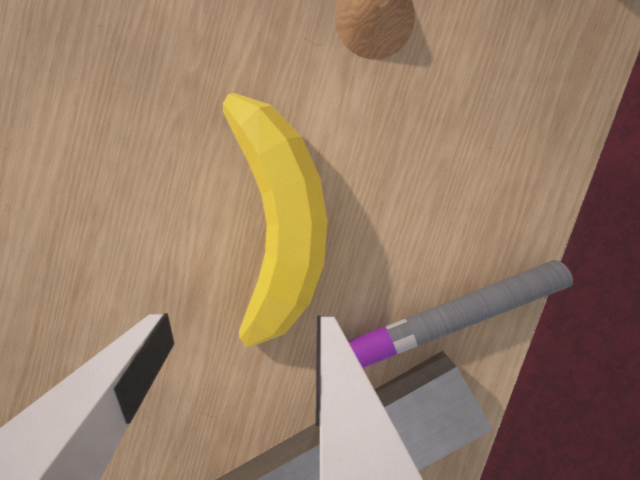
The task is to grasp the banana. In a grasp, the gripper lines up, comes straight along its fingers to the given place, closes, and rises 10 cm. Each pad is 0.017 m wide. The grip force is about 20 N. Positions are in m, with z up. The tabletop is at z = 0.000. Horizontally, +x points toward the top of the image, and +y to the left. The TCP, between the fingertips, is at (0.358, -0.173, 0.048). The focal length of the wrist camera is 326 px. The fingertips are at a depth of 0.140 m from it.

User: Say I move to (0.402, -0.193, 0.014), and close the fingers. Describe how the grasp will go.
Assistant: It's held firmly, and lifts cleanly.

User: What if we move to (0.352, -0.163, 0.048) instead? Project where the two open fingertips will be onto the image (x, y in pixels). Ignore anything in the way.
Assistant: (148, 343) and (293, 345)

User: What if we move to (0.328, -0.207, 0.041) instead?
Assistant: (255, 385) and (389, 387)

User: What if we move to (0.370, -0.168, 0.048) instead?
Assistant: (159, 301) and (305, 303)

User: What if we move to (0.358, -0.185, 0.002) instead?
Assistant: (228, 298) and (337, 300)
